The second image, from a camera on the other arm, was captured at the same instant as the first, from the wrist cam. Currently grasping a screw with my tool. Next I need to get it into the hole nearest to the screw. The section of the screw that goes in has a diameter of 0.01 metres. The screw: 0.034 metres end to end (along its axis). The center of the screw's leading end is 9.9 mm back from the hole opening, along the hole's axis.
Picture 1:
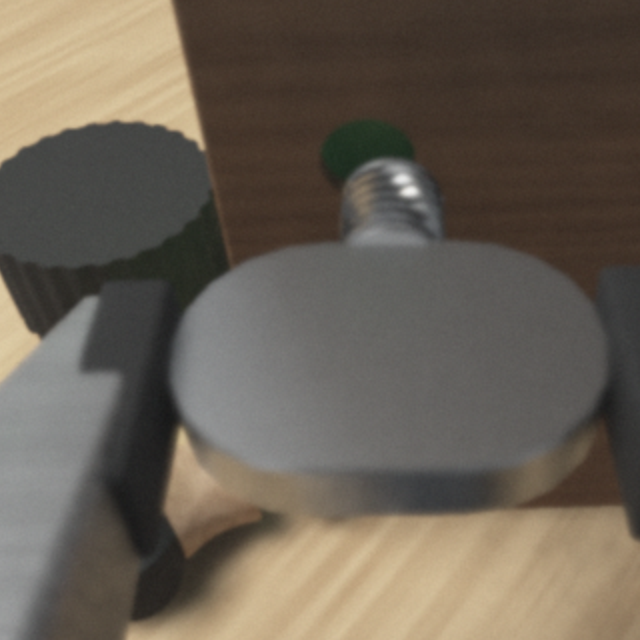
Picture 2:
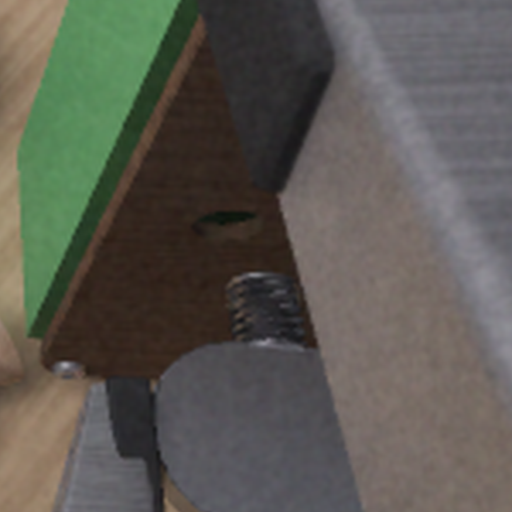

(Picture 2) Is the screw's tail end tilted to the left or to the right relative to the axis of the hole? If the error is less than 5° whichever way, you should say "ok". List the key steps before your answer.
Tip at (261, 284)
30 mm back along its center line: (288, 505)
If it were straight, that would be at (293, 505)
The difference has a component of 5.8 px to the left
At about 8.12 px/mm, that's 5.8 / 8.12 = 0.7 mm
Its tail end leans asin(0.7 / 30) = 1° that way, so its tip points to the right
Answer: ok
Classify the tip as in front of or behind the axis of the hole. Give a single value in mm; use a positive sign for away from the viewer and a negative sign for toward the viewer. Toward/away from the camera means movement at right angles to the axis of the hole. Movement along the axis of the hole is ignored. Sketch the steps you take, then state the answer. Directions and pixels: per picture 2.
Picture 2: tip at (261, 284), hole at (228, 225)
Picture 1: tip at (393, 197), hole at (368, 161)
Let g be the gap along the axis, d the offset away from picture 2's camera, and s the offset to the right in picture 2
s ≈ 3.4 mm
In picture 2 it looks 8.4 mm out along the axis: 0.92 g + 0.4 d = 8.4
In picture 1 it looks 3.4 mm out along the axis: 0.59 g + 0.75 d - 0.3 s = 3.4
Solving: g = 10.0 mm, d = -2.0 mm
Answer: -2.0
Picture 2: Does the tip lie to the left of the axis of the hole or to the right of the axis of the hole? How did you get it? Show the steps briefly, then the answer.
Tip at (261, 284), hole at (228, 225)
Gap along the axis ≈ 9.9 mm
Pushed straight in, it lands at (252, 218)
Its miss has a component of 24.4 px to the right
Scale that way ≈ 7.17 px/mm
Offset = 24.4 / 7.17 = 3.4 mm
Answer: Right
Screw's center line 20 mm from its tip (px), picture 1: (390, 349)
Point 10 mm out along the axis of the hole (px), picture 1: (367, 221)
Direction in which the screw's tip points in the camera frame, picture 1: [0.00, -0.76, 0.65]
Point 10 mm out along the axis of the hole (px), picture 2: (237, 291)
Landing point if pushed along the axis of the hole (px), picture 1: (391, 137)
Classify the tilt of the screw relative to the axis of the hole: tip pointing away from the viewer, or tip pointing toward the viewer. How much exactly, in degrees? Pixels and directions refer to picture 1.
0°
